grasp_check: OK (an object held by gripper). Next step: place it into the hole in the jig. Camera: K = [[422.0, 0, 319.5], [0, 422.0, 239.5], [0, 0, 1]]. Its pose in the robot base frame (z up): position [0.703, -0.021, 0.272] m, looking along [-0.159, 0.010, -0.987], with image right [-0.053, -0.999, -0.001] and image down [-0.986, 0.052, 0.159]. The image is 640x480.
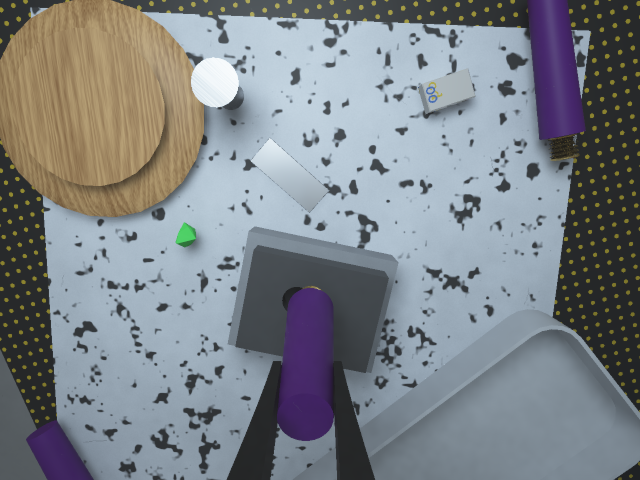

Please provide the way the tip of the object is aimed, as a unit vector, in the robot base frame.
[0.13, -0.01, -0.99]
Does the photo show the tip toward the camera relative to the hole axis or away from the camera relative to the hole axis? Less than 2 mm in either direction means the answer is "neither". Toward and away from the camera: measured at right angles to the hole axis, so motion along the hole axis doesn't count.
toward
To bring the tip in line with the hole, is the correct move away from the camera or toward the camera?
away
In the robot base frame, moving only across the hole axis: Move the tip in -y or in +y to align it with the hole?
+y
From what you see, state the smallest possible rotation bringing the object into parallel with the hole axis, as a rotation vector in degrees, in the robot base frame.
[0, 7, 0]
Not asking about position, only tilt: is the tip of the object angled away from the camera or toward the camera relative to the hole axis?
toward
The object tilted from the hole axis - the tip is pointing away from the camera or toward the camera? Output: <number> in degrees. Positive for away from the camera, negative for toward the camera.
-7
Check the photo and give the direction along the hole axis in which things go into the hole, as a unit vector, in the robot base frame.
[0.00, 0.00, -1.00]
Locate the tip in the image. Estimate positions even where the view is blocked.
(311, 298)
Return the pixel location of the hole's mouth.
(296, 300)
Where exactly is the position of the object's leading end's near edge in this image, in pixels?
(312, 286)
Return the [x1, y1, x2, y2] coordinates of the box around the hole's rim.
[282, 286, 311, 314]
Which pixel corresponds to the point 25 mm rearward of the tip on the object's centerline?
(310, 318)
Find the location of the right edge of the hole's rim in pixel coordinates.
(311, 302)
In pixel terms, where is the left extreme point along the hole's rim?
(282, 299)
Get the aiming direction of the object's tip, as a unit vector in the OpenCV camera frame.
[0.00, -0.29, 0.96]
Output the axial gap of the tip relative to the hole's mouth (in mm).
4 mm
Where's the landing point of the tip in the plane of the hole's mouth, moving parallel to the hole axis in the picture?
(311, 296)
